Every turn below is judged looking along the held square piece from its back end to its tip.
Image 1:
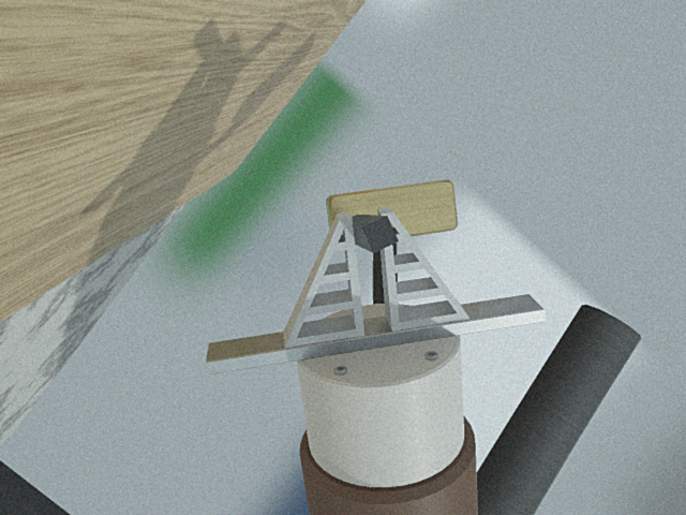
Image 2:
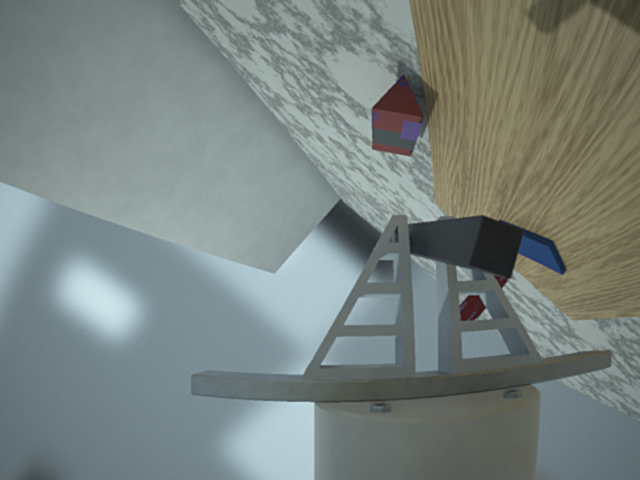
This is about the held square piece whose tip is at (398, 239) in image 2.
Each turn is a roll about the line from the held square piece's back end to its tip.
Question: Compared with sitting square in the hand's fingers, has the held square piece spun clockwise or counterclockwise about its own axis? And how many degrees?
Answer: Clockwise, 17 deg
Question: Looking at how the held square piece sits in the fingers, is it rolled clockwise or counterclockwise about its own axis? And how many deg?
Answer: Clockwise, 17 deg
